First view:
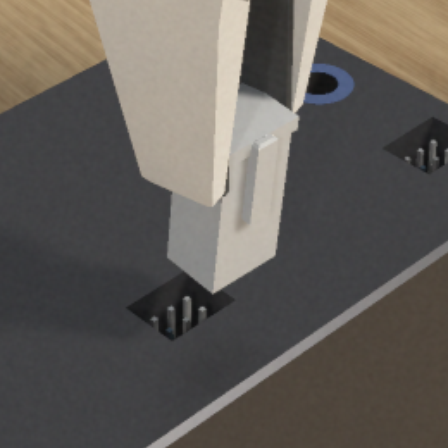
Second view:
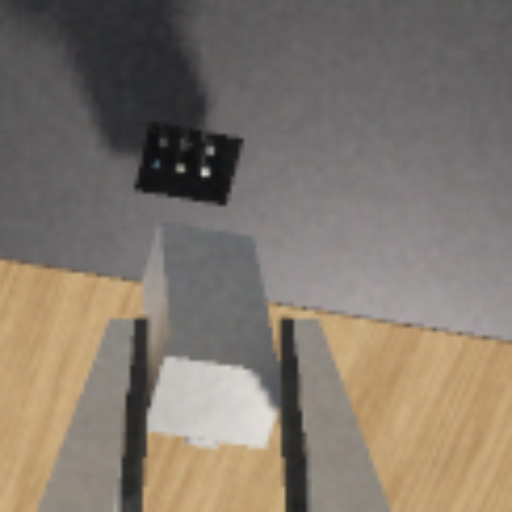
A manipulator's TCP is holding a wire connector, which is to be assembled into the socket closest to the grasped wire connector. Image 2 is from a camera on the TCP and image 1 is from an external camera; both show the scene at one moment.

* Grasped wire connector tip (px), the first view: [221, 258]
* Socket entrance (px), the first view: [180, 303]
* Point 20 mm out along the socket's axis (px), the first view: [178, 185]
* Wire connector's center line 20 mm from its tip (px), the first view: [233, 138]
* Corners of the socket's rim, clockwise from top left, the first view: [125, 307], [189, 268], [236, 299], [172, 341]
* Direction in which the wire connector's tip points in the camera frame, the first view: [-0.04, 0.77, 0.64]
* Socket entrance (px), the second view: [188, 164]
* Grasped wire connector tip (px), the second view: [197, 258]
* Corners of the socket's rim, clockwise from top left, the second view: [150, 121], [244, 138], [226, 206], [133, 190]
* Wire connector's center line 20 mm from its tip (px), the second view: [213, 380]
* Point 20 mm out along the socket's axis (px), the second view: [204, 249]
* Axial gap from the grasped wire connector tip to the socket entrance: 11 mm
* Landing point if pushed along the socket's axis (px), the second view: [189, 212]
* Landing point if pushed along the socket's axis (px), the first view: [221, 320]
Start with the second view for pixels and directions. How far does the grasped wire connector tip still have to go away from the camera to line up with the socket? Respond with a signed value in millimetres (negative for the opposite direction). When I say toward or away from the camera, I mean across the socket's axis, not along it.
-6
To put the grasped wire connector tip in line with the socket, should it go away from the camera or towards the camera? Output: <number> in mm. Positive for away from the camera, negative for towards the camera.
-6
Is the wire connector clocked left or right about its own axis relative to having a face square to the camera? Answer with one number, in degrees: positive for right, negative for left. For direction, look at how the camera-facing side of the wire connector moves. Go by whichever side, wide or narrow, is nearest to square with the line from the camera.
21
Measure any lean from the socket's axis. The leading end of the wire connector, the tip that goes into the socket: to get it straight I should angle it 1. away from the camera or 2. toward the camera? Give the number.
1
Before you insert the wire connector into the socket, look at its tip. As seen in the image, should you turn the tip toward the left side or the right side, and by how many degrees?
The left side, 2 degrees
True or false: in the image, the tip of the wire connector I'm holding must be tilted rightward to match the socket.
False
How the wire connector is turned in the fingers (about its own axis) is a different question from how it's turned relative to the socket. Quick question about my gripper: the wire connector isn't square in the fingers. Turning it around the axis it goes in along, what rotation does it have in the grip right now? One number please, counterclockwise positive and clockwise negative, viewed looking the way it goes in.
-15°
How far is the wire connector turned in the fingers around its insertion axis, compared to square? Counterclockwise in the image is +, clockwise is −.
-15°
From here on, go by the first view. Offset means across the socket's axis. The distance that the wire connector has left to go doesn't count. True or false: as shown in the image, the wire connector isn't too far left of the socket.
True
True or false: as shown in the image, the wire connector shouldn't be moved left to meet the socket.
False
